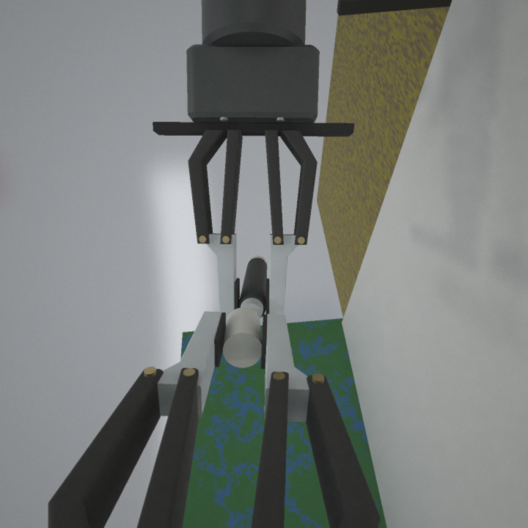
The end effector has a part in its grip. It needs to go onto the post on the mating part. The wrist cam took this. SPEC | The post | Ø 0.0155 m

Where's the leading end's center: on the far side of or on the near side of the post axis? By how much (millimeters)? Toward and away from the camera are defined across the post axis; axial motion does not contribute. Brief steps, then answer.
Leading end at (243, 322), post at (250, 317)
Gap along the axis ≈ 19.3 mm
Pushed straight on, it lands at (245, 309)
Its miss has a component of 7.0 px to the near side
Scale that way ≈ 1.44 px/mm
Offset = 7.0 / 1.44 = 4.9 mm
=> Near side, 4.9 mm
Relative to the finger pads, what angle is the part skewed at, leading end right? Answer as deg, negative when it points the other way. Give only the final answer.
-4
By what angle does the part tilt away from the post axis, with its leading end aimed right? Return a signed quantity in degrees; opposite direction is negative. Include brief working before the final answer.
Leading end at (243, 322)
30 mm back along its center line: (242, 350)
If it were straight, that would be at (238, 350)
The difference has a component of 4.3 px right
At about 2.03 px/mm, that's 4.3 / 2.03 = 2.1 mm
Its back end leans asin(2.1 / 30) = 4° that way, so its leading end points left
=> -4
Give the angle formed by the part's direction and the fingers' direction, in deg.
5 deg
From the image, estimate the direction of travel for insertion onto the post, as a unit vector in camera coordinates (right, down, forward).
[0.02, -0.28, 0.96]
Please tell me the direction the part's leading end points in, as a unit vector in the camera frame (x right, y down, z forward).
[-0.05, -0.29, 0.96]
